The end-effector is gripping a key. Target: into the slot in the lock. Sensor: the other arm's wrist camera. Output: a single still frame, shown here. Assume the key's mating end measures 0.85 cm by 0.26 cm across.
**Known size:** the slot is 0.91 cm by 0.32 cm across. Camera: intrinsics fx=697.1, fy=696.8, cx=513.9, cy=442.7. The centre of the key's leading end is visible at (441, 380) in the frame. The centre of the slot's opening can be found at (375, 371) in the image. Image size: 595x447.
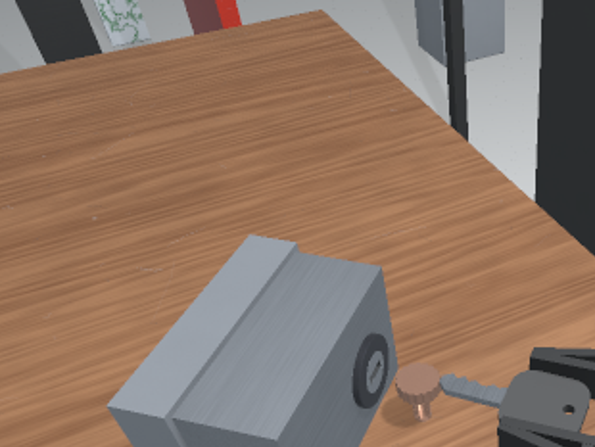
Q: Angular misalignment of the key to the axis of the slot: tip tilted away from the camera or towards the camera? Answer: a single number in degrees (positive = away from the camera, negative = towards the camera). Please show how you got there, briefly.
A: If it were straight, the key would be seen about 75° from end-on
It's seen about 72° from end-on
Its rear end leans 75 - 72 = 3° towards the camera, so its tip points away from the camera
Answer: 3

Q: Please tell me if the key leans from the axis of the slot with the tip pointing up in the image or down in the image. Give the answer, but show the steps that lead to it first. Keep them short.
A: Tip at (441, 380)
30 mm back along its center line: (527, 402)
If it were straight, that would be at (529, 397)
The difference has a component of 5.2 px down in the image
At about 3.09 px/mm, that's 5.2 / 3.09 = 1.7 mm
Its rear end leans asin(1.7 / 30) = 3° that way, so its tip points up in the image
Answer: up

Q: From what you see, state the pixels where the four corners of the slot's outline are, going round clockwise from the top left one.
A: (379, 359), (380, 366), (370, 384), (369, 378)

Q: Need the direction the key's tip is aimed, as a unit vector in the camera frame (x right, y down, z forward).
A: [-0.95, -0.25, 0.19]

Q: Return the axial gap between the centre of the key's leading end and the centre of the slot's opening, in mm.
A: 22.9 mm

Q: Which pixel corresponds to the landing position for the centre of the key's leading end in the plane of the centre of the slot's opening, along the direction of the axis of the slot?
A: (376, 368)

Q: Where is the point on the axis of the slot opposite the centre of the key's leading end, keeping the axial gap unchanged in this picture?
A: (440, 384)

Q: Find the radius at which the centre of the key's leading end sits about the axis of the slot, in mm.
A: 1.4 mm
